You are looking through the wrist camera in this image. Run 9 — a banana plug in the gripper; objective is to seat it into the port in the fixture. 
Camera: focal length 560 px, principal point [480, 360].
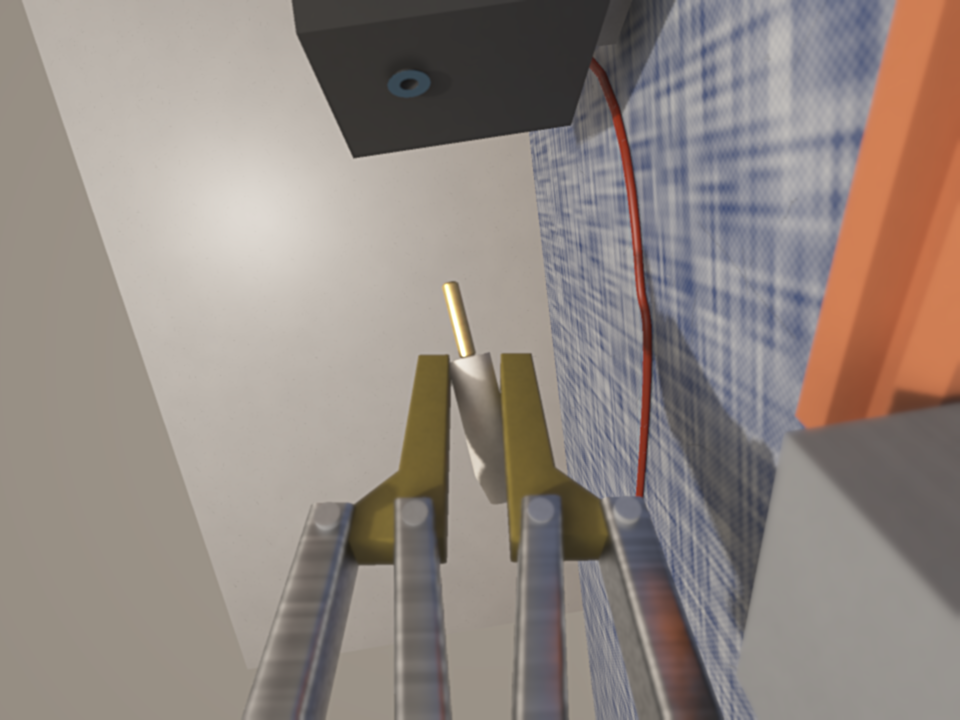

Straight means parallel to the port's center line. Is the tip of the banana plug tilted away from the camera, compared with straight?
No
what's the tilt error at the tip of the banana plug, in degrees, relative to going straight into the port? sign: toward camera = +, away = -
+7.4°
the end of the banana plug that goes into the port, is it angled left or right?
left
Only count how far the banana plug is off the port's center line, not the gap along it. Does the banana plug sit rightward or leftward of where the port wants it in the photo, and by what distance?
Rightward, 2.0 mm
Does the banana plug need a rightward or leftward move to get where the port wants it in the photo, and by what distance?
Leftward, 2.0 mm
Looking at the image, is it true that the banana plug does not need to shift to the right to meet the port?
Yes
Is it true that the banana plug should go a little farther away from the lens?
No
